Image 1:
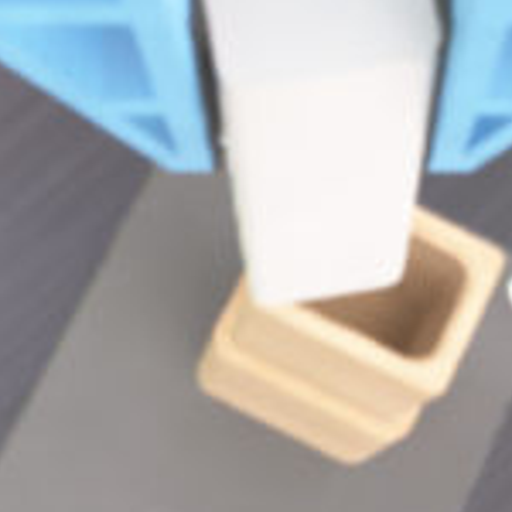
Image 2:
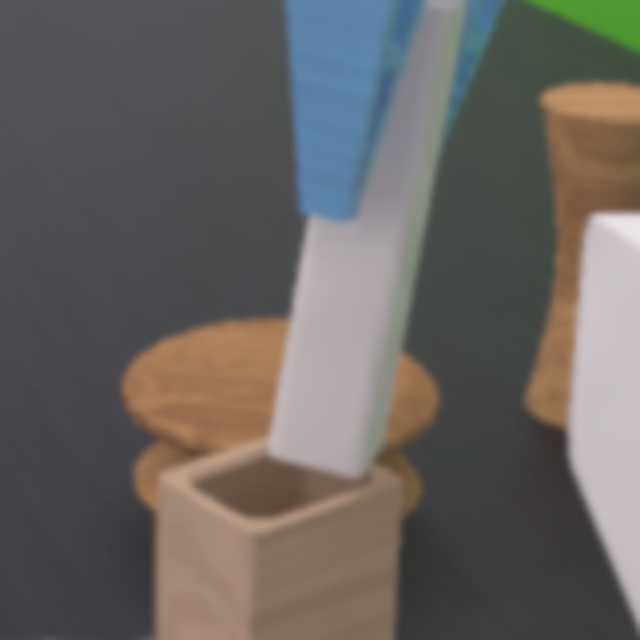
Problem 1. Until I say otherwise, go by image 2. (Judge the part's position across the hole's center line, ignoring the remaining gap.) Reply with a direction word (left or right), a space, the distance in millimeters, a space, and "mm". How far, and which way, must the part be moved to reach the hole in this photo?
left 5.7 mm
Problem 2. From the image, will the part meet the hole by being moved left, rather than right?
Yes
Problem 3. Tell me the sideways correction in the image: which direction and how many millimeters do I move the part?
Left, 5.7 mm
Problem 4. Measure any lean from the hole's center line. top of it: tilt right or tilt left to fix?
left
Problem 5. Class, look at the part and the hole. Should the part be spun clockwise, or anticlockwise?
clockwise
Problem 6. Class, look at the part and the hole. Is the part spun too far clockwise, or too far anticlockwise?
anticlockwise
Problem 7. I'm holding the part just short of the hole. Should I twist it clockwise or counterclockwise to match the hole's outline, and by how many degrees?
Clockwise, 36 degrees.
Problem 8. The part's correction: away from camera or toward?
Toward the camera.
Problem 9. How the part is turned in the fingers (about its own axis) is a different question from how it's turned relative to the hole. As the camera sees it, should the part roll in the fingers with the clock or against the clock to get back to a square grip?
with the clock
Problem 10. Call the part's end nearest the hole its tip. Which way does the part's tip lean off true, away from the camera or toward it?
Toward
